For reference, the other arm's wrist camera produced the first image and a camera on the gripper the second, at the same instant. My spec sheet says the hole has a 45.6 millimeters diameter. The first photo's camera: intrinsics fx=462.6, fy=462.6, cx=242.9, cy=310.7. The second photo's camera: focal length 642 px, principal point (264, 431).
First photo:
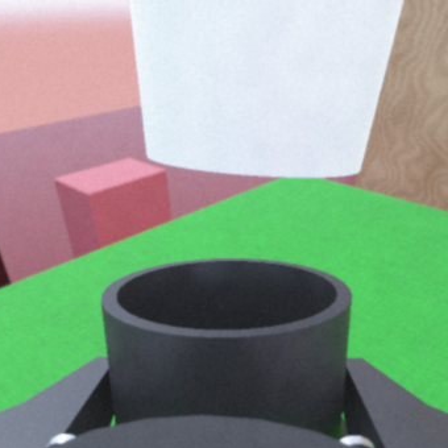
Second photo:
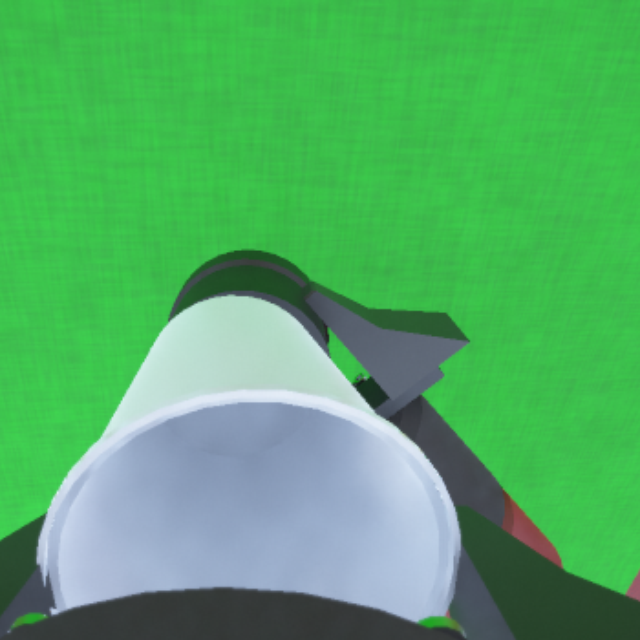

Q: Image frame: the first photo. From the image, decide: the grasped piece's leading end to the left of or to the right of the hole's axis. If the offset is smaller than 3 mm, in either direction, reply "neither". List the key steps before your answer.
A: Tip at (253, 160), hole at (227, 288)
Gap along the axis ≈ 25.2 mm
Pushed straight in, it lands at (253, 277)
Its miss has a component of 25.8 px to the right
Scale that way ≈ 4.57 px/mm
Offset = 25.8 / 4.57 = 5.6 mm
Answer: Right
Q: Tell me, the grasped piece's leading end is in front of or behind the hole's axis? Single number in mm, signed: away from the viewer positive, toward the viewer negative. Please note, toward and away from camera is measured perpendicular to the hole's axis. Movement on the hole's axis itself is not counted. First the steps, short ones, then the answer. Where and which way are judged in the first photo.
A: The first photo: tip at (253, 160), hole at (227, 288)
The second photo: tip at (234, 381), hole at (243, 378)
Let g be the gap along the axis, d the offset away from the first photo's camera, and s the offset to the right in the first photo
s ≈ 5.6 mm
In the first photo it looks 26.3 mm out along the axis: 0.95 g + 0.31 d - 0.01 s = 26.3
In the second photo it looks -2.1 mm across the axis (right is positive): -0.76 d + 0.65 s = -2.1
Solving: g = 25.3 mm, d = 7.6 mm
Answer: 7.6
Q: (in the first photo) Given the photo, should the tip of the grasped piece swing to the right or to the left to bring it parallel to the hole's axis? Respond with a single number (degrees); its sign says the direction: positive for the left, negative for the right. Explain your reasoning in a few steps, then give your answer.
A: Tip at (253, 160)
20 mm back along its center line: (261, 50)
If it were straight, that would be at (254, 51)
The difference has a component of 6.9 px to the right
At about 5.24 px/mm, that's 6.9 / 5.24 = 1.3 mm
Its back end leans asin(1.3 / 20) = 4° that way, so its tip points to the left
Answer: -4
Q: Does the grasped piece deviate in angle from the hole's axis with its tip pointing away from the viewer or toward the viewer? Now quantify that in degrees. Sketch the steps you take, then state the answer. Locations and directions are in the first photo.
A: Tip at (253, 160)
20 mm back along its center line: (261, 50)
If it were straight, that would be at (254, 51)
The difference has a component of 1.1 px toward the viewer
At about 0.93 px/mm, that's 1.1 / 0.93 = 1.2 mm
Its back end leans asin(1.2 / 20) = 3° that way, so its tip points away from the viewer
Answer: 3° away
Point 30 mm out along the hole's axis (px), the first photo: (225, 136)
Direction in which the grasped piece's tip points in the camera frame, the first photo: [-0.06, 0.91, 0.41]
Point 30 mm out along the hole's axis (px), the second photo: (238, 424)
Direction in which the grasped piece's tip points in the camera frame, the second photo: [-0.08, -0.45, 0.89]
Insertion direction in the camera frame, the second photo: [0.01, -0.45, 0.89]
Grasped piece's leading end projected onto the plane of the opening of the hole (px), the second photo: (239, 347)
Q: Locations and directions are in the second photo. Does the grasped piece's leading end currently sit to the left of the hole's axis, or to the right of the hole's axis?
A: Left
